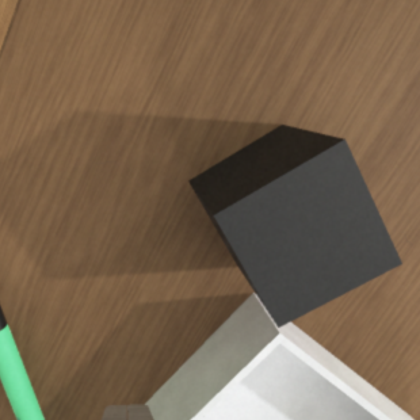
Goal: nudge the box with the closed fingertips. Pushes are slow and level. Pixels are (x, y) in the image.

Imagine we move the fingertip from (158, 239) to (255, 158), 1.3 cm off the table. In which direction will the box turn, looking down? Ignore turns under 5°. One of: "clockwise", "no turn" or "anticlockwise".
clockwise
